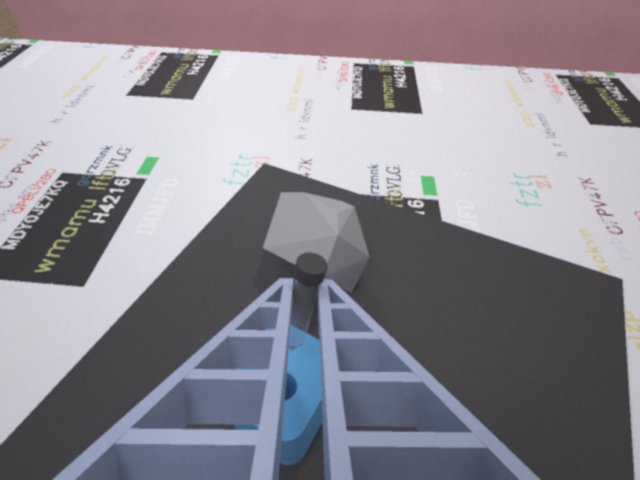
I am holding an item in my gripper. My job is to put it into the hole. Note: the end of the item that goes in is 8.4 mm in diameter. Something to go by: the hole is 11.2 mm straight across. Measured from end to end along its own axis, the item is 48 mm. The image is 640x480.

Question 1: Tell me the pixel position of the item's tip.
x=291, y=348

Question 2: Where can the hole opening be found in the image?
x=283, y=386

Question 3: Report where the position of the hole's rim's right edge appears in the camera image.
x=297, y=384

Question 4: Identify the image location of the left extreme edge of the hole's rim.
x=269, y=387

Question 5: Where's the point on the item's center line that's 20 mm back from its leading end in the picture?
x=299, y=317

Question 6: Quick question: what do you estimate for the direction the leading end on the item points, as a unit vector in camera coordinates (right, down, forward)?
[-0.17, 0.76, 0.63]

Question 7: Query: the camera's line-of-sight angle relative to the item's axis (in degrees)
35

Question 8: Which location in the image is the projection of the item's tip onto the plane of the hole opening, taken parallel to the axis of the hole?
x=292, y=360

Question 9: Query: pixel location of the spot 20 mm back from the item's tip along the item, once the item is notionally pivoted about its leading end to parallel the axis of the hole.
x=290, y=323

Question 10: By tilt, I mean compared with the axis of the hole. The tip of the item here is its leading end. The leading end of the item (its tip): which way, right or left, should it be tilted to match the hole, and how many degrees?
Right, 10°

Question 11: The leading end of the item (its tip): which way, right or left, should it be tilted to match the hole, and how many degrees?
Right, 10°

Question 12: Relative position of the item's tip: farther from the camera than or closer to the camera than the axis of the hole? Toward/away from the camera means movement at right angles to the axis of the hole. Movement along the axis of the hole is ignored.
Farther

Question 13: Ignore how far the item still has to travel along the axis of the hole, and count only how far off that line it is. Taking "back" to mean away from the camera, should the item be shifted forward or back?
forward

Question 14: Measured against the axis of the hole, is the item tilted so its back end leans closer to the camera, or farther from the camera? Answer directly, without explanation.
Farther

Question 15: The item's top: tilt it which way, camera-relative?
Toward the camera.
